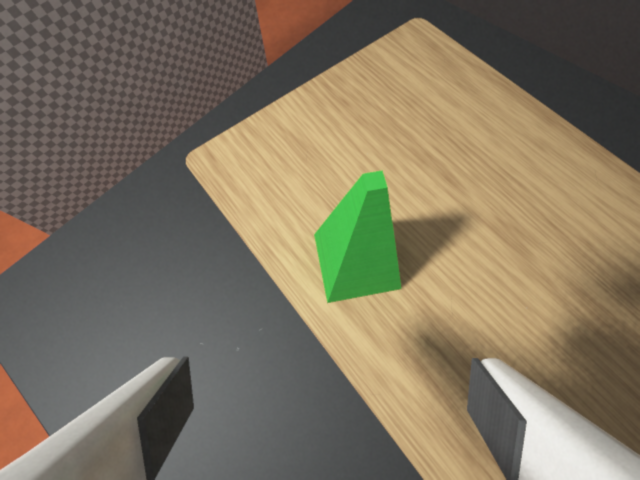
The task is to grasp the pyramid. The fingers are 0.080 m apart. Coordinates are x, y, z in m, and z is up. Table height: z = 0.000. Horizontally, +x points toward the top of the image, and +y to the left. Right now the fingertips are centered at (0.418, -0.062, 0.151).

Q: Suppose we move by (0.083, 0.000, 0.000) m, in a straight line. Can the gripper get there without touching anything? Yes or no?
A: Yes

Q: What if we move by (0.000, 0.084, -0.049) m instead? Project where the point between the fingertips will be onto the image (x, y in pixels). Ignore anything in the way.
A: (135, 380)

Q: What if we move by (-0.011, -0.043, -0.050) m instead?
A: (433, 408)

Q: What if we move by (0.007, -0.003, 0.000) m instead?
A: (337, 357)

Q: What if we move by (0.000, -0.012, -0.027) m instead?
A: (361, 381)
